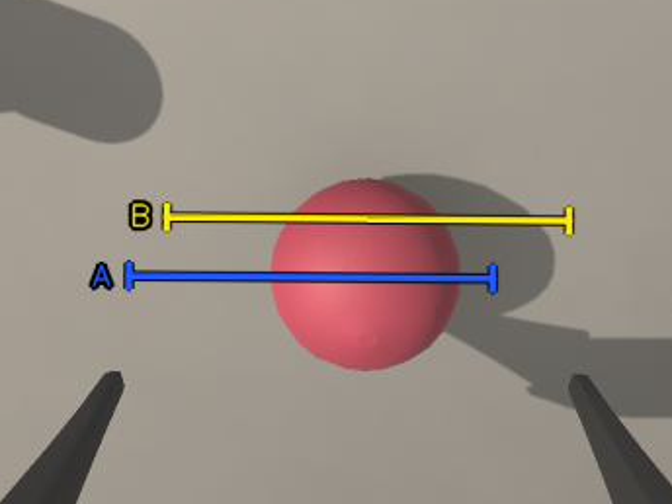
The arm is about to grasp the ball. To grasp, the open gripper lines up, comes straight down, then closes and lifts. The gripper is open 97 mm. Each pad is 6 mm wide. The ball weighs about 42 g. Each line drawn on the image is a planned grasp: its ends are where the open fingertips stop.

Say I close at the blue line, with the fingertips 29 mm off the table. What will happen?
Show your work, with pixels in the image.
Open fingertips: (128, 275) and (492, 278)
Way in: clear.
The fingers overlap it by 22 mm from their tips.
Width at the pads: 50 mm
Once gripped, the pads press on it about 10° from head-on.
Weight: about 42 g
Center of mass: (365, 272), 1 mm horizontally from the middle of where it's gripped
The pads can hold that.
Answer: It's held firmly, and lifts cleanly.
